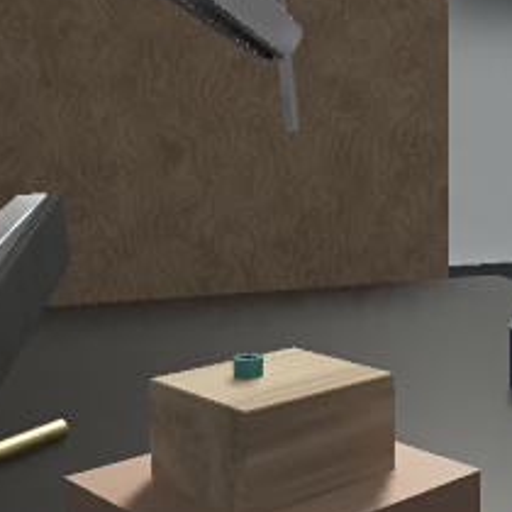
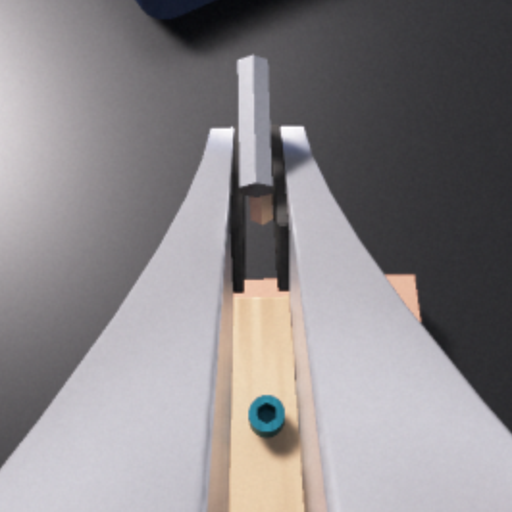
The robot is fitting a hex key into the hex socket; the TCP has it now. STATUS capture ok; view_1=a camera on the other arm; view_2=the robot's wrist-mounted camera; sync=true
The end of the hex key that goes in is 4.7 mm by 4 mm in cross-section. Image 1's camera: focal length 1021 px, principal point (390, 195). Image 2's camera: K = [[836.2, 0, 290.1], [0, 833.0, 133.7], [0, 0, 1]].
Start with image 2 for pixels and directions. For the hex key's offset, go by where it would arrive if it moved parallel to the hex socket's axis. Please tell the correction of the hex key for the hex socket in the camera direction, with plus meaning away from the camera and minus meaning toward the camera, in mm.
-18 mm
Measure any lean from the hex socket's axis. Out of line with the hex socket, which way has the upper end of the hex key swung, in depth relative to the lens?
Toward the lens
